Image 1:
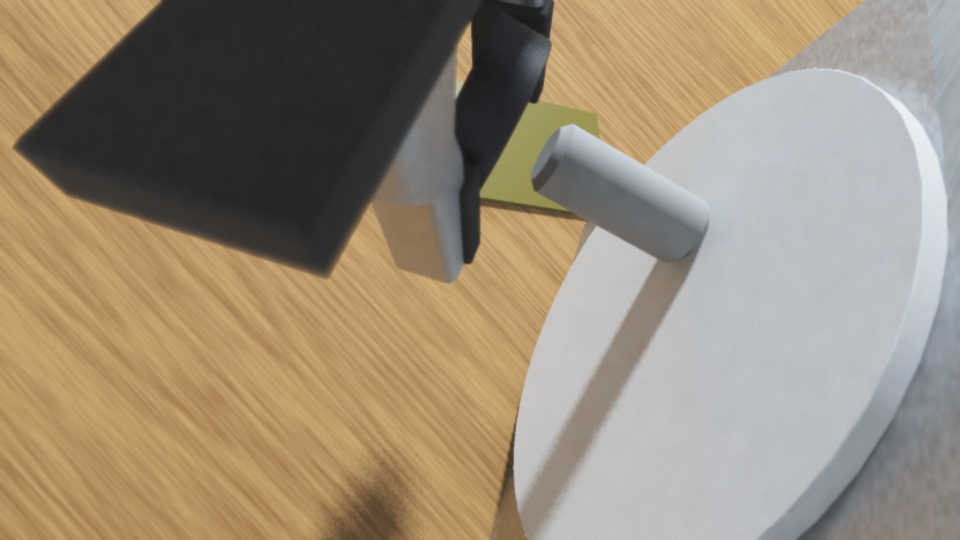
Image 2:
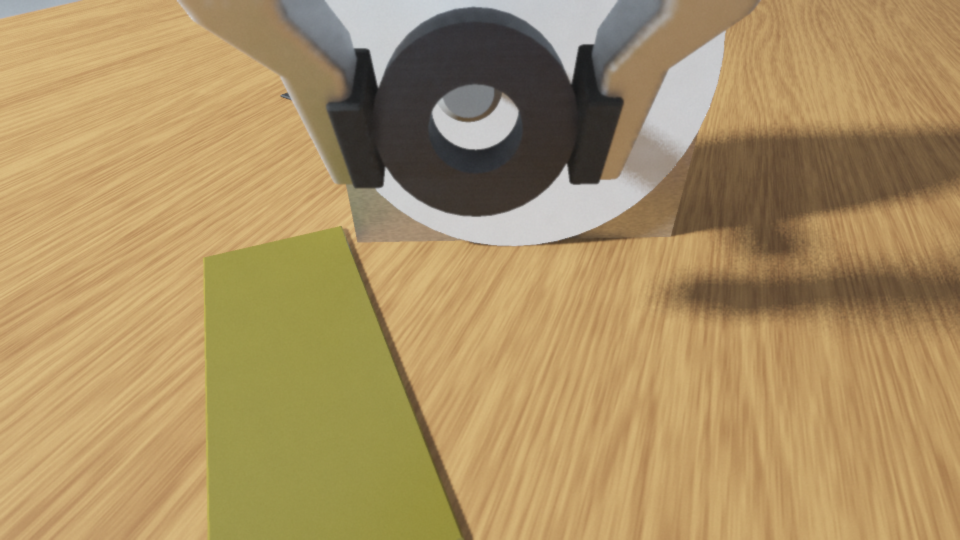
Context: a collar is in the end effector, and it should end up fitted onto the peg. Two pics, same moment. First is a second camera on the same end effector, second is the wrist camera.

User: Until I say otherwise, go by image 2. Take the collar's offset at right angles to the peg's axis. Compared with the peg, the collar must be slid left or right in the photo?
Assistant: Left
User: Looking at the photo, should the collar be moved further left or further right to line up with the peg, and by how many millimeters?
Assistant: Further left, 2 mm
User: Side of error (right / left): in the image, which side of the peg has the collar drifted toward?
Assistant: Right
